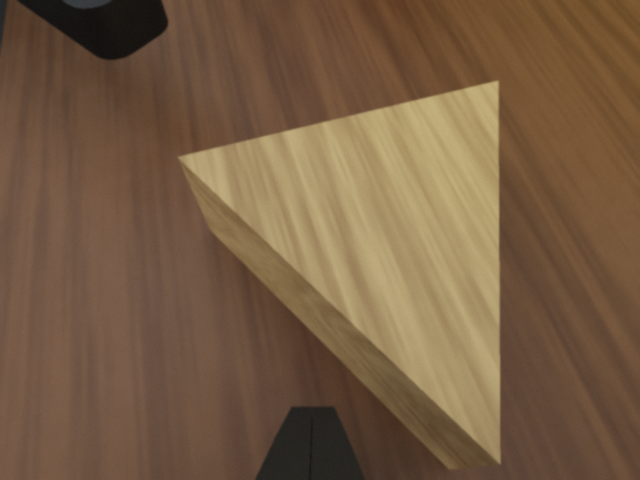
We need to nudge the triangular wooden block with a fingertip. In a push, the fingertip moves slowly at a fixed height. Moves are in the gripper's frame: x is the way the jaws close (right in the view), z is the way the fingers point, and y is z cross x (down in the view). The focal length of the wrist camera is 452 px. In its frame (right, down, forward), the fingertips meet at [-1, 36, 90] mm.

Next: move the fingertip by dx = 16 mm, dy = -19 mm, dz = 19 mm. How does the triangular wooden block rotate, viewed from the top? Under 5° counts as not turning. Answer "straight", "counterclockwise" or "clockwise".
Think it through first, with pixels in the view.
The push goes from [313, 422] to [384, 294].
In the view, it goes mostly up.
The center of mass is at [376, 241]. Projected to the push's height, it's at [373, 253].
The push's line passes right of the center of mass.
Pushing up, right of the center of mass, turns it counterclockwise.
Answer: counterclockwise

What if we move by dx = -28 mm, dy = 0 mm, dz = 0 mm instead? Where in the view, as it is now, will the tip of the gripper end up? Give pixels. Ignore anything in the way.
[175, 423]

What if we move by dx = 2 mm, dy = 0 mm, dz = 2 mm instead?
[322, 415]

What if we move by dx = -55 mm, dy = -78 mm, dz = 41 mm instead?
[76, 31]
